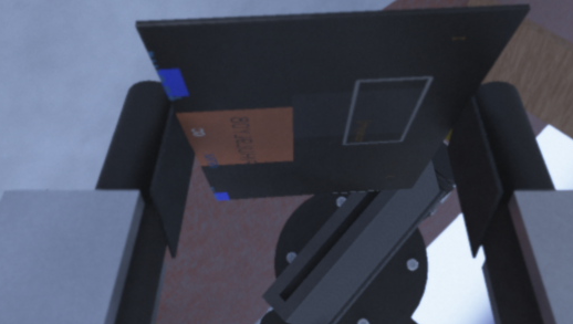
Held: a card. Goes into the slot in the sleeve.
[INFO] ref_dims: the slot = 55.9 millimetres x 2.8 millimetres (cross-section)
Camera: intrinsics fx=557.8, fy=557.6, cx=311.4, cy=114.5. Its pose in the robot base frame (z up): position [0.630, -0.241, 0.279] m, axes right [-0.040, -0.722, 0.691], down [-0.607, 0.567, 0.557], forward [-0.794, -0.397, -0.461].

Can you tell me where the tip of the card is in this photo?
[315, 193]

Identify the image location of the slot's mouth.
[346, 223]

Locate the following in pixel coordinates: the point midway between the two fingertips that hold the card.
[322, 115]

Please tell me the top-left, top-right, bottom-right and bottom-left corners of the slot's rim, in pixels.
[404, 150], [411, 155], [285, 302], [278, 295]

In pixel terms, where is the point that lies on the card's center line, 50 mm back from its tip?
[323, 120]

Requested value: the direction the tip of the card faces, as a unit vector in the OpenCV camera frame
[-0.03, 0.41, 0.91]

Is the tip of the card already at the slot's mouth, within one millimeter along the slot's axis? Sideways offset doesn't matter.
no

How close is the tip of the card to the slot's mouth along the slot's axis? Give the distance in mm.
14.4 mm

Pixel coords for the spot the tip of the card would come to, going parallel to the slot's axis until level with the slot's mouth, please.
[328, 208]

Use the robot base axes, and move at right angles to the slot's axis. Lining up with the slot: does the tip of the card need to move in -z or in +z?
+z

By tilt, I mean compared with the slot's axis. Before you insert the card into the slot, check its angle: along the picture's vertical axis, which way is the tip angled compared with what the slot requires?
Up

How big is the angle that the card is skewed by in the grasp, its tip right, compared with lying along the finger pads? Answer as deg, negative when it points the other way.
-1

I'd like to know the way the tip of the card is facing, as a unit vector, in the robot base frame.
[-0.97, -0.11, -0.21]

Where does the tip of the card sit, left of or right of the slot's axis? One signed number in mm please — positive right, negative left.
-5.4

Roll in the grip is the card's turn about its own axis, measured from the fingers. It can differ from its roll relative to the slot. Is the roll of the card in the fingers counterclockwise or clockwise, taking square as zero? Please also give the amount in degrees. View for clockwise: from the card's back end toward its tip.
counterclockwise, 4°

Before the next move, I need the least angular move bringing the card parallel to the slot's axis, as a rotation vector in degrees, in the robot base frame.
[-4, 14, 11]

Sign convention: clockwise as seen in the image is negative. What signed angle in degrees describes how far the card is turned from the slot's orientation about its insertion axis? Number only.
-42

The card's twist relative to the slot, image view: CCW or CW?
CW

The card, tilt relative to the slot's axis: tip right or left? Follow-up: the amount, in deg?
left, 18°

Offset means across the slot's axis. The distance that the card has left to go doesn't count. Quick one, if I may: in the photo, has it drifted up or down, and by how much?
Up, 5.2 mm

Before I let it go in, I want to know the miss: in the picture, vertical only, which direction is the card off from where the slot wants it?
Up
